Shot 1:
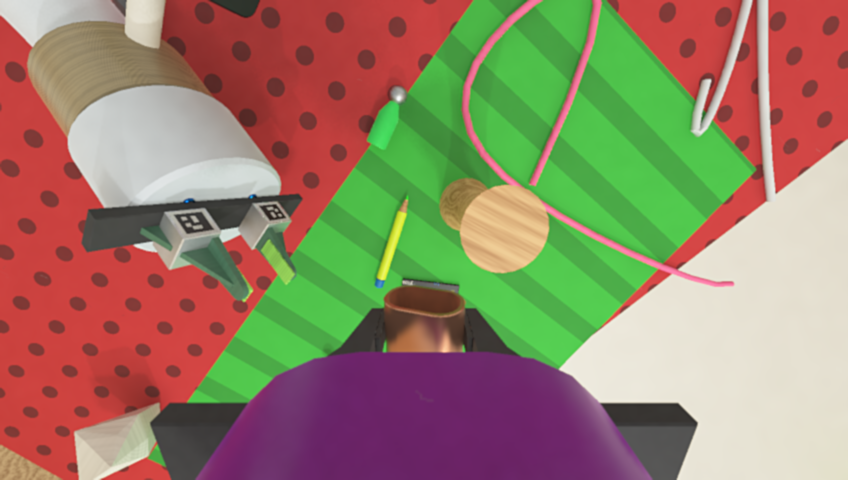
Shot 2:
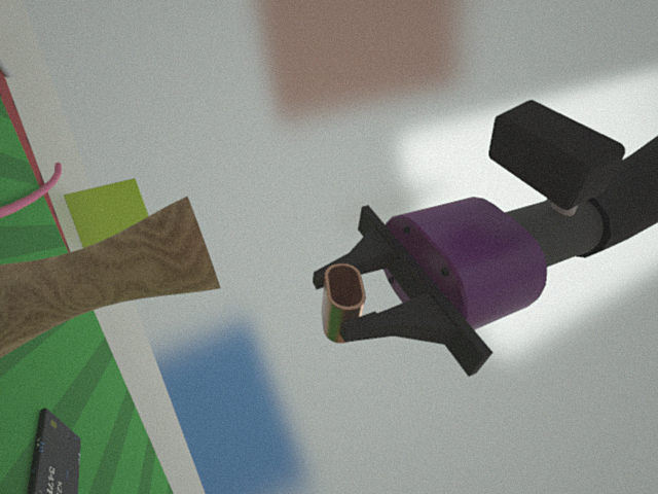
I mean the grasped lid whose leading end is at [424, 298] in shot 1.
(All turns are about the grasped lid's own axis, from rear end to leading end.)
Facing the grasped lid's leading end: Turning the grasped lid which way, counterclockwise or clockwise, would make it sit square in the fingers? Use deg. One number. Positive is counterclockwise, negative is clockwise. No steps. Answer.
+19
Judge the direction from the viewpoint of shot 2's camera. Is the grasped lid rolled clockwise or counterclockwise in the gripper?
clockwise
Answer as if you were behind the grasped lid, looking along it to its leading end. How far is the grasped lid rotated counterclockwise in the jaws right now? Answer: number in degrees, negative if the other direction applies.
+19
